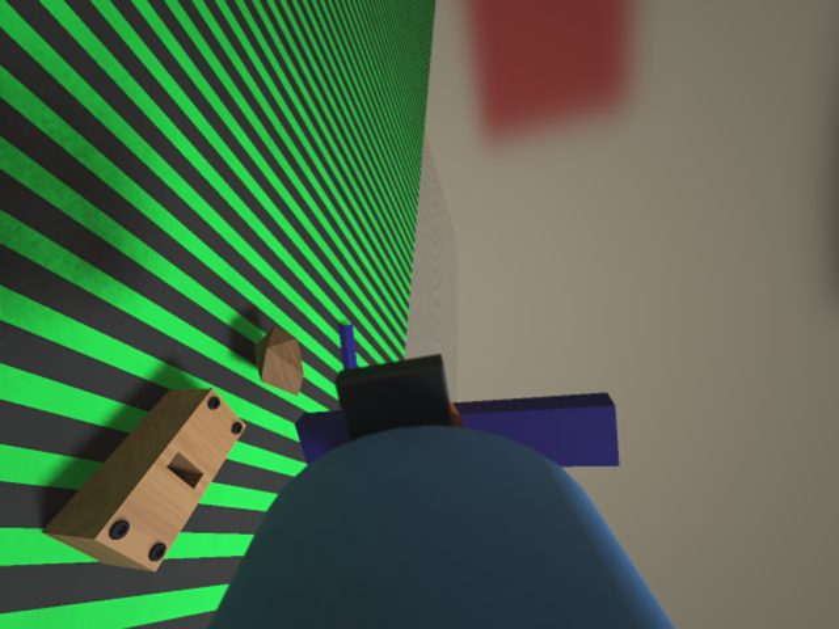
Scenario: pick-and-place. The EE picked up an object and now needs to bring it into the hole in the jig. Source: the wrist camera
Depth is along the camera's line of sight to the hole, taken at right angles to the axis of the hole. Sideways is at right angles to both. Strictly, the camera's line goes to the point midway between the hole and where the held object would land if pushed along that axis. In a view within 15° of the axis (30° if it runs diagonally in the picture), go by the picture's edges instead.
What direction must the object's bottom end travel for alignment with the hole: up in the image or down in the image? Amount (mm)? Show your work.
Tip at (306, 441), hole at (186, 470)
Gap along the axis ≈ 77.6 mm
Pushed straight in, it lands at (152, 440)
Its miss has a component of 29.8 px up in the image
Scale that way ≈ 2.47 px/mm
Offset = 29.8 / 2.47 = 12.1 mm
=> Down, 12.1 mm
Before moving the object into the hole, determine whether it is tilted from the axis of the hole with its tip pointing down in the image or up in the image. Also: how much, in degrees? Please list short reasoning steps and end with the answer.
Tip at (306, 441)
50 mm back along its center line: (440, 435)
If it were straight, that would be at (440, 441)
The difference has a component of 6.0 px up in the image
At about 3.26 px/mm, that's 6.0 / 3.26 = 1.8 mm
Its tail end leans asin(1.8 / 50) = 2° that way, so its tip points down in the image
=> Down, 2°
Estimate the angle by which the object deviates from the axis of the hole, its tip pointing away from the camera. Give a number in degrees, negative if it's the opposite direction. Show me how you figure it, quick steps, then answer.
Tip at (306, 441)
50 mm back along its center line: (440, 435)
If it were straight, that would be at (440, 441)
The difference has a component of 0.5 px away from the camera
At about 0.77 px/mm, that's 0.5 / 0.77 = 0.6 mm
Its tail end leans asin(0.6 / 50) = 1° that way, so its tip points toward the camera
=> -1
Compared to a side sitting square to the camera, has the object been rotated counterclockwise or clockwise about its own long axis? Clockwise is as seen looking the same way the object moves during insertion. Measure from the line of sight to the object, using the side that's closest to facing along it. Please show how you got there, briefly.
Across its tip, its midline runs from (299, 418) to (314, 463)
Square to the camera, that would run from (308, 414) to (305, 470)
So it's rolled about 34° counterclockwise
=> Counterclockwise
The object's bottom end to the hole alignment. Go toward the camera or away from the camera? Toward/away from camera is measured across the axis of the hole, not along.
Away
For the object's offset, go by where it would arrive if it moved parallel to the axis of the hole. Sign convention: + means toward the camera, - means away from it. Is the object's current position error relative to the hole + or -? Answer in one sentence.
The error is +.
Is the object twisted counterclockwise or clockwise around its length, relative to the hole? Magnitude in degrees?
Clockwise, 22°
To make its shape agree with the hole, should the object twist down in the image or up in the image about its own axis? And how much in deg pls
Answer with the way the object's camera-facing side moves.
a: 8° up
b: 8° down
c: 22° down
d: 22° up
c
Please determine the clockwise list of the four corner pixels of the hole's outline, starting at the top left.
(178, 451), (204, 473), (193, 489), (166, 467)
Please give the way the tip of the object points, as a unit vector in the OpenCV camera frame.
[-0.95, 0.13, 0.27]
